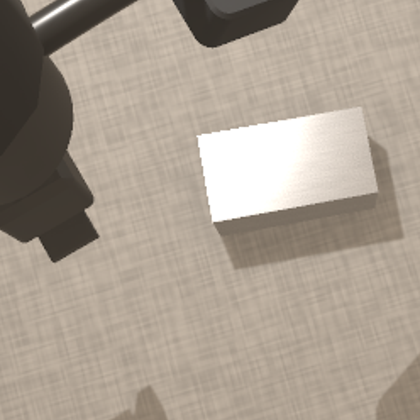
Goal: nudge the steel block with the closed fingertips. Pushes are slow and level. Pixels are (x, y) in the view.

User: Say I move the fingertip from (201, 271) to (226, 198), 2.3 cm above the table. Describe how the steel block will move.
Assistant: It slides, and turns clockwise by about 15° (seen from above).

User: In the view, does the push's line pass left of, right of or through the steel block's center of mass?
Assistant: Left of it

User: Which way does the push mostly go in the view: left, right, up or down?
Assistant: up
